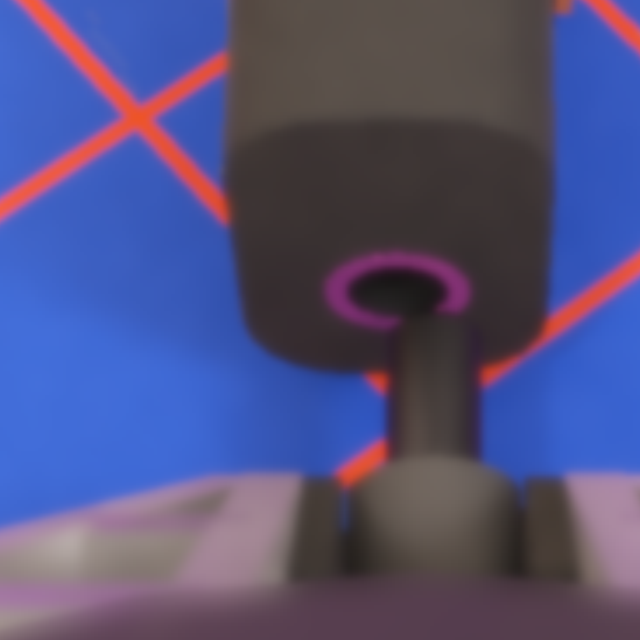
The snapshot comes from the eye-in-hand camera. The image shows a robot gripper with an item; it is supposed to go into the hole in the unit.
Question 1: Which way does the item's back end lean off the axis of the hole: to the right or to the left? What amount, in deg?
0°
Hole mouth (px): [397, 292]
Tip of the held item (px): [433, 325]
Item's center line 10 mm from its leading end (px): [433, 481]
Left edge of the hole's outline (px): [345, 291]
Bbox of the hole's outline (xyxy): [345, 264, 449, 318]
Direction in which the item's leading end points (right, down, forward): [0.00, -0.90, 0.43]
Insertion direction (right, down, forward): [0.00, -0.90, 0.43]
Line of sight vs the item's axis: 60°

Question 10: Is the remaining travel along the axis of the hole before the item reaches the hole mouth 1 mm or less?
No
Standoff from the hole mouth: 2.9 mm
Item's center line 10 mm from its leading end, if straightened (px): [433, 481]
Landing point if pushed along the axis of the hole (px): [434, 282]
